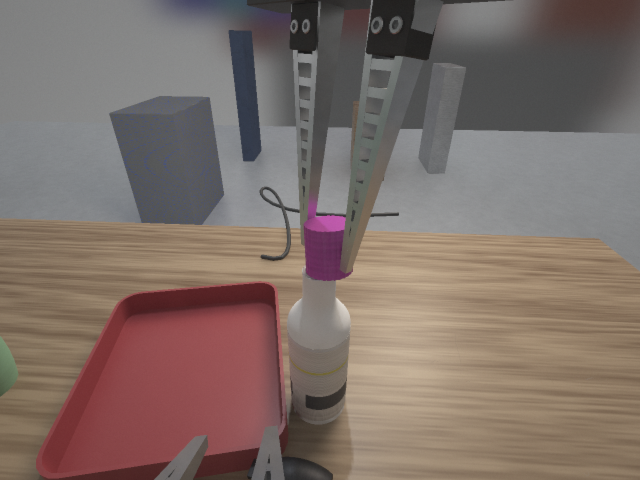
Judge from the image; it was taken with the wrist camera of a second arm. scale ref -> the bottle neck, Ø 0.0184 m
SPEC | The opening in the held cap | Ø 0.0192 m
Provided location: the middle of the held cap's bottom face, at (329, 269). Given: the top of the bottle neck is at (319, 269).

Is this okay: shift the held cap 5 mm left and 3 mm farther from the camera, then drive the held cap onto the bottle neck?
No. Swing the held cap's top 2° right and 9° closer to the camera, pivoting on its leading end. Then make that move, and push it straight on.

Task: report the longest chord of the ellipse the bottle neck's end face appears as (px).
34 px

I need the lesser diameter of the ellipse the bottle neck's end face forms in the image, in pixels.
20 px

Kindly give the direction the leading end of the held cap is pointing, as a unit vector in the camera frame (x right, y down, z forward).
[0.03, 0.93, 0.37]

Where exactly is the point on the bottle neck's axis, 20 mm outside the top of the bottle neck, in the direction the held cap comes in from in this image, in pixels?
(319, 237)

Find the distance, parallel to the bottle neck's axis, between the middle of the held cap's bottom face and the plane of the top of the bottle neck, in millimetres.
2 mm

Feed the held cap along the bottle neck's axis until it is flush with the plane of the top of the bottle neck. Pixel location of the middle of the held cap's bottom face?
(329, 273)

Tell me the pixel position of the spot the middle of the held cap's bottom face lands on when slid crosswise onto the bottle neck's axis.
(319, 266)
